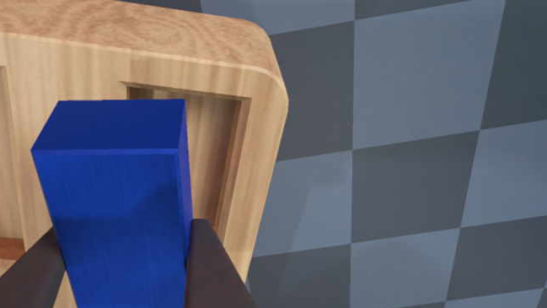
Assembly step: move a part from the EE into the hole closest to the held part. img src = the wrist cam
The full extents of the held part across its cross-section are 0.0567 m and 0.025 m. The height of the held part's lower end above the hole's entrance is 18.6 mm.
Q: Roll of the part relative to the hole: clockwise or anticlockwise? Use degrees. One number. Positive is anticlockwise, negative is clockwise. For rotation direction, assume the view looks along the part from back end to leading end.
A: 9

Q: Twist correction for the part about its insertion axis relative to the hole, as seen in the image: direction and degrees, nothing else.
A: clockwise 9°

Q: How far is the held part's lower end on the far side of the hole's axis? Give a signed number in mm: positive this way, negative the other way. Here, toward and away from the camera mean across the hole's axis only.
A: -8

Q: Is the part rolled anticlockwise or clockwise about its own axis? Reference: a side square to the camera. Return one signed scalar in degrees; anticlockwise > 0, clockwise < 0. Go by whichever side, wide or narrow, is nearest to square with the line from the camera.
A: 16

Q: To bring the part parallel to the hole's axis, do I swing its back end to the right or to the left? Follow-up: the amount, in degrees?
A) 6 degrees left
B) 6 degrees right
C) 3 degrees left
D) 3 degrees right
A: D

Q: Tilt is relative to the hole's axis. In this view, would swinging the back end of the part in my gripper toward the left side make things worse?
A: Yes

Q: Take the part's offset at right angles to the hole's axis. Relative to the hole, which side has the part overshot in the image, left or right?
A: Left

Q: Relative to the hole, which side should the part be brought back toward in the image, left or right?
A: Right
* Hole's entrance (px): [174, 199]
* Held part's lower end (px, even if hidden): [139, 213]
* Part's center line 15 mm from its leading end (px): [130, 255]
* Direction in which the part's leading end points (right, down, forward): [0.00, -0.65, 0.76]
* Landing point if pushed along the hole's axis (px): [145, 170]
